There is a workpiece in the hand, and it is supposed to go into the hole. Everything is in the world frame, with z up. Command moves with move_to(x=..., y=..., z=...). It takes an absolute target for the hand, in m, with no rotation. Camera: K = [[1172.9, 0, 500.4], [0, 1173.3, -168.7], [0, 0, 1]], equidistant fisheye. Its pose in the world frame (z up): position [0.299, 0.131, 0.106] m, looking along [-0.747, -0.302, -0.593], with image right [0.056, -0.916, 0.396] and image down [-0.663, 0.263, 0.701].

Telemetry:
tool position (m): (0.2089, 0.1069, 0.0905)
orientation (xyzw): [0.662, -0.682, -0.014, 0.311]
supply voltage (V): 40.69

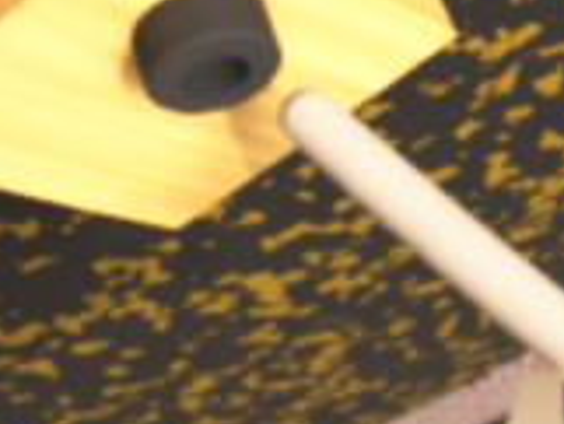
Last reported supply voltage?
40.69 V

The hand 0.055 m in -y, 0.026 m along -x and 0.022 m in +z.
move_to(x=0.1829, y=0.0519, z=0.1125)

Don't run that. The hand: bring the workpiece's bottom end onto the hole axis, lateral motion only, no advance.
move_to(x=0.2126, y=0.1126, z=0.0905)
